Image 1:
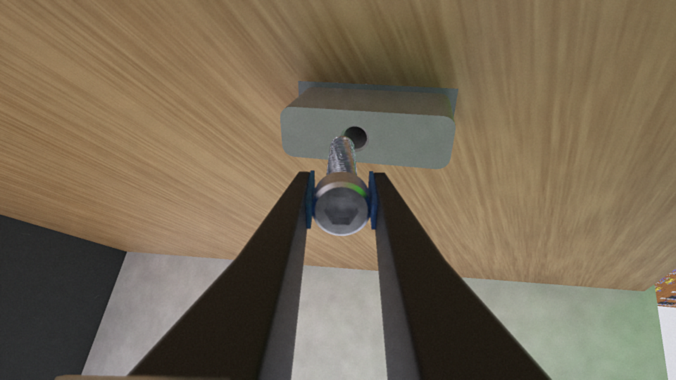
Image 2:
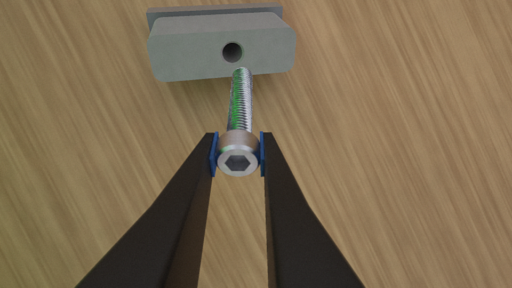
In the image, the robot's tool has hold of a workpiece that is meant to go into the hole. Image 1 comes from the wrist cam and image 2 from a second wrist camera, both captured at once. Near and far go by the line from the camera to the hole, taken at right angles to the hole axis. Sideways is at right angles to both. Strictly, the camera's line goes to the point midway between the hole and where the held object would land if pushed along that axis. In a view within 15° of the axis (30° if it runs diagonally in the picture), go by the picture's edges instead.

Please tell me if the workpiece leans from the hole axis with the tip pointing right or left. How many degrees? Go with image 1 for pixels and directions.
7.4° left
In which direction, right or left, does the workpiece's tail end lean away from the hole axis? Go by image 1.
Right
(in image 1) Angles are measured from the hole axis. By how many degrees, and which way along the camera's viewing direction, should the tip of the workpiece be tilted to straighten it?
10.0° toward the camera
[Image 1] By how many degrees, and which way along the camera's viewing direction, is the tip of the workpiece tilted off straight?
10.0° away from the camera
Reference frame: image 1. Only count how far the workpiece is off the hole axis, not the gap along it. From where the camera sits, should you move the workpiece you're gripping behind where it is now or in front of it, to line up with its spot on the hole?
Behind
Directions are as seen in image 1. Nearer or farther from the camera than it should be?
nearer
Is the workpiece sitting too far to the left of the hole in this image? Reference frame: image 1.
Yes
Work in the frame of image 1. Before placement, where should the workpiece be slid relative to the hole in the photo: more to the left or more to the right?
It should be slid more to the right.
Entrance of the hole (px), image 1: (354, 138)
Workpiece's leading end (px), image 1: (342, 147)
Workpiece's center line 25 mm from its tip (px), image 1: (341, 167)
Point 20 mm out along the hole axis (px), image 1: (346, 155)
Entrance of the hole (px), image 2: (232, 53)
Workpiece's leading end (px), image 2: (242, 75)
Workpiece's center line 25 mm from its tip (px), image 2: (240, 105)
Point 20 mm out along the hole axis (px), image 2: (238, 67)
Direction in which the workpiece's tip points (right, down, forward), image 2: [0.00, -0.69, 0.72]
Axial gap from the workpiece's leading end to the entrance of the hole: 21.3 mm
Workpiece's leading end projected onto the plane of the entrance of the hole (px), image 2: (236, 60)
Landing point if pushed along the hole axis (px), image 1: (351, 129)
